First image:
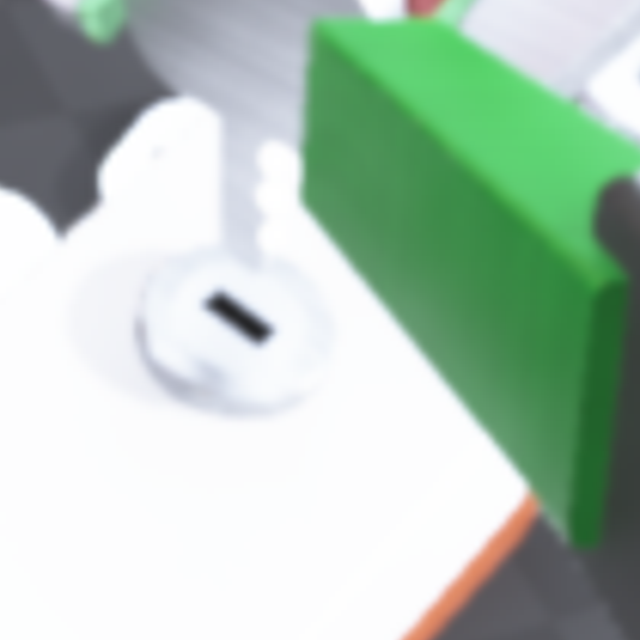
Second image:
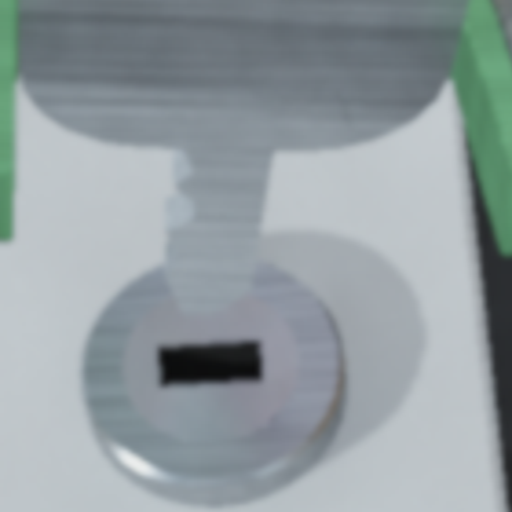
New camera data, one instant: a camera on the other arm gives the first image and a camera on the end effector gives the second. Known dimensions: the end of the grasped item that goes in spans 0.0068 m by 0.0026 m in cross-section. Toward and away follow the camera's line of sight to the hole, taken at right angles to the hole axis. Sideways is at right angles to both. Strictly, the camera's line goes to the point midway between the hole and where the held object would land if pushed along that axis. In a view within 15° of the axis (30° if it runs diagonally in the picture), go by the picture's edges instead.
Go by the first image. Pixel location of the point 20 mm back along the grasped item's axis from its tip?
(256, 116)

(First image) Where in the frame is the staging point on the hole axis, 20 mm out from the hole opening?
(275, 192)

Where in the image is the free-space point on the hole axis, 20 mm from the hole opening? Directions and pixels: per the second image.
(182, 216)

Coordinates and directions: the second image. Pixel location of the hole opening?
(210, 363)

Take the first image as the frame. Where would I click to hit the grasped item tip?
(255, 263)

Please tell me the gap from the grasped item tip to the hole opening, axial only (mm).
9

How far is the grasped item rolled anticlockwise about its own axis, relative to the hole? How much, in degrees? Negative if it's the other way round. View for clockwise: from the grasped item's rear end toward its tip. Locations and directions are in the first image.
0

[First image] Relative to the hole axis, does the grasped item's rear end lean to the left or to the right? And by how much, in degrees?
10 degrees left

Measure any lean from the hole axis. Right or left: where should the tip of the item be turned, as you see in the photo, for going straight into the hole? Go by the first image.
left

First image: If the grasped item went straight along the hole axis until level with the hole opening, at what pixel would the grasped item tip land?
(238, 318)

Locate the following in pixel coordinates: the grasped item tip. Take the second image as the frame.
(196, 298)

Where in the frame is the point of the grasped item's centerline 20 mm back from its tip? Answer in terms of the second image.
(221, 124)

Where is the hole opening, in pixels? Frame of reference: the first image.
(238, 317)

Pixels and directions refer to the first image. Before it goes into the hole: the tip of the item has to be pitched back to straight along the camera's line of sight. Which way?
Away from the lens

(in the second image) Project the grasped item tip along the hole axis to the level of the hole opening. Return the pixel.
(209, 362)
